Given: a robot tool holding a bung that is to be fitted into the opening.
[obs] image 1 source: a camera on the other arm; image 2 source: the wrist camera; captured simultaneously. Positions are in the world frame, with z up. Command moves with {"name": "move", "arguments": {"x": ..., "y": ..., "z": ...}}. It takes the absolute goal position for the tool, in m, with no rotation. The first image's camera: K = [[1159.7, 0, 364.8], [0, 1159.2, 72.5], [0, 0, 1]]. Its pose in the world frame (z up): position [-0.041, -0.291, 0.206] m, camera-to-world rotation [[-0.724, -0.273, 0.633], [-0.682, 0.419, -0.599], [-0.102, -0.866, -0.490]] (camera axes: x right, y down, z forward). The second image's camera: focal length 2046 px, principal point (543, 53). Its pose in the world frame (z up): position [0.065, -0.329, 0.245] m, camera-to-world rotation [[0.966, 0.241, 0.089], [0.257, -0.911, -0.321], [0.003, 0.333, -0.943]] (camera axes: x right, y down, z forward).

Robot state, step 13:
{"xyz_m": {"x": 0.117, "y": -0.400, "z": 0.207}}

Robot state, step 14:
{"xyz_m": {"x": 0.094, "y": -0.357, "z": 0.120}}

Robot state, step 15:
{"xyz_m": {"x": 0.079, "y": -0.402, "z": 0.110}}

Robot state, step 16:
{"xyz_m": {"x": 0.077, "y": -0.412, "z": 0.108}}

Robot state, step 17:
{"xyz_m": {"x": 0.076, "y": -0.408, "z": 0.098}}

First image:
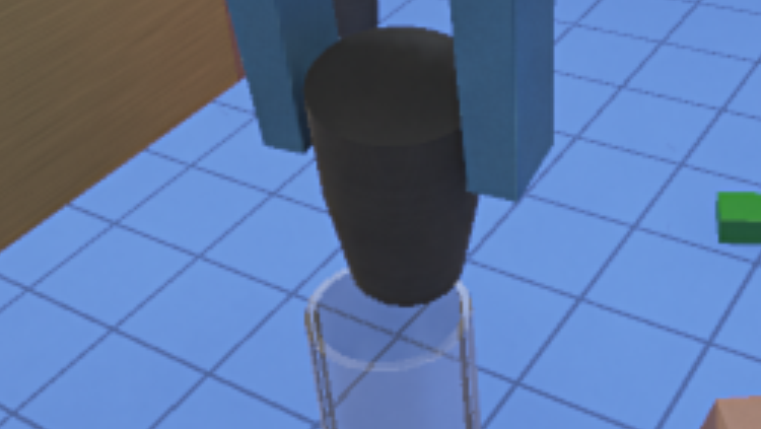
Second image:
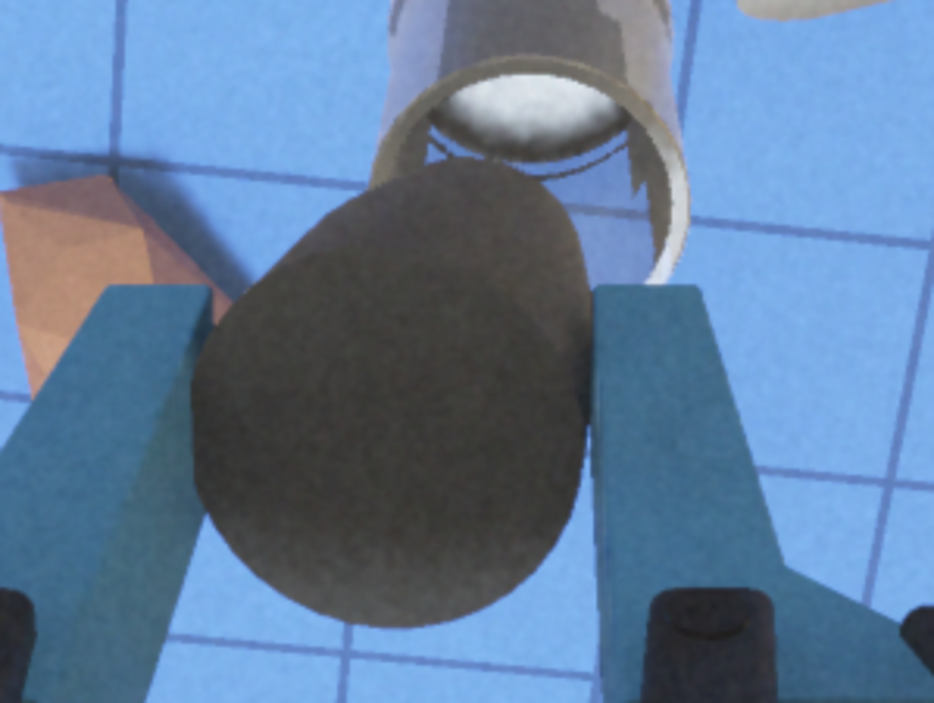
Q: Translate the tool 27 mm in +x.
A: {"name": "move", "arguments": {"x": 0.103, "y": -0.408, "z": 0.098}}
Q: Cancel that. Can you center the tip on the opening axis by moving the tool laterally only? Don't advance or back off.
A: {"name": "move", "arguments": {"x": 0.081, "y": -0.407, "z": 0.098}}
